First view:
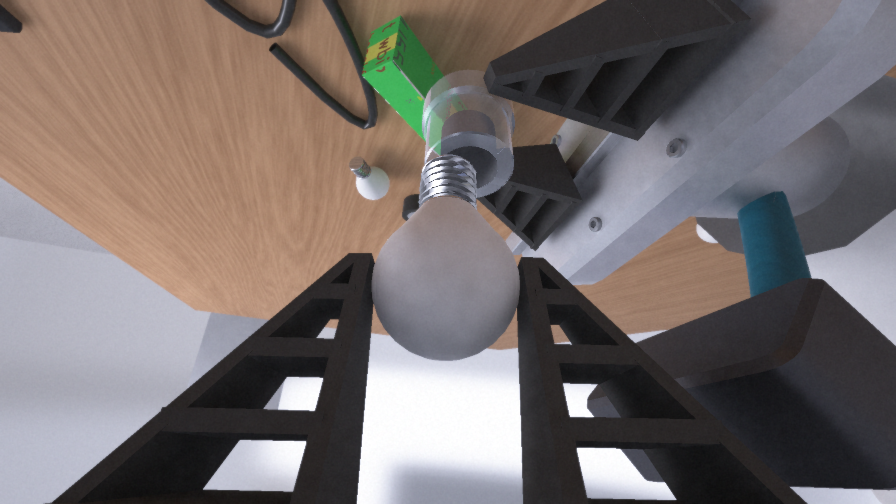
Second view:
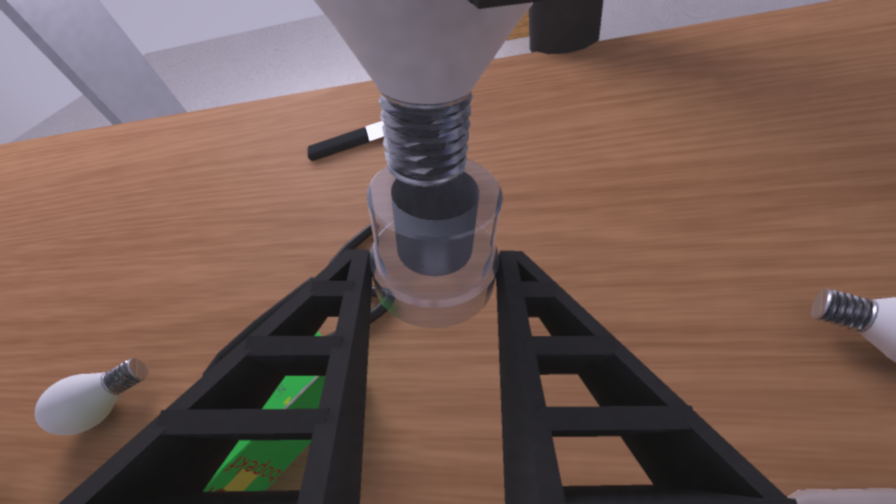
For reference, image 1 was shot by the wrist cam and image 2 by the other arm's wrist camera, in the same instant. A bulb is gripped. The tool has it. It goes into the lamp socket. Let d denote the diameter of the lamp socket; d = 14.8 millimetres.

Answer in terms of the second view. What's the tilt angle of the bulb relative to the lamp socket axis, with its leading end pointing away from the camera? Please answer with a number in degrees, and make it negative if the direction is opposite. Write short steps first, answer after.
Leading end at (426, 163)
20 mm back along its center line: (424, 34)
If it were straight, that would be at (424, 34)
The difference has a component of 0.0 px toward the camera
At about 2.63 px/mm, that's 0.0 / 2.63 = 0.0 mm
Its back end leans asin(0.0 / 20) = 0° that way
Answer: 0
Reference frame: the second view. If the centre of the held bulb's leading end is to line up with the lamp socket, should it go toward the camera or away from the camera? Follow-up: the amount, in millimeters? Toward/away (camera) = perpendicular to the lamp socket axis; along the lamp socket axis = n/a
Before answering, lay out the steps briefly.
The second view: leading end at (426, 163), lamp socket at (435, 190)
The first view: leading end at (448, 174), lamp socket at (468, 169)
Let g be the gap along the axis, d the offset away from the second view's camera, and s the offset to the right in the second view
s ≈ -1.5 mm
In the second view it looks 4.4 mm out along the axis: 0.78 g + 0.62 d + 0.01 s = 4.4
In the first view it looks -5.1 mm across the axis (right is positive): -0.94 d + 0.34 s = -5.1
Solving: g = 1.8 mm, d = 4.9 mm
Answer: toward, 4.9 mm
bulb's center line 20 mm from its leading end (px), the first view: (446, 238)
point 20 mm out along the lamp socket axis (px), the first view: (470, 232)
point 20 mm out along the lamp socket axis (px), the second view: (436, 63)
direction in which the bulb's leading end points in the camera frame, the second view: [-0.03, 0.67, 0.75]
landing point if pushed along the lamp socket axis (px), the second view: (426, 172)
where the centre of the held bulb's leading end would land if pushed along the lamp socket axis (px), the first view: (448, 169)
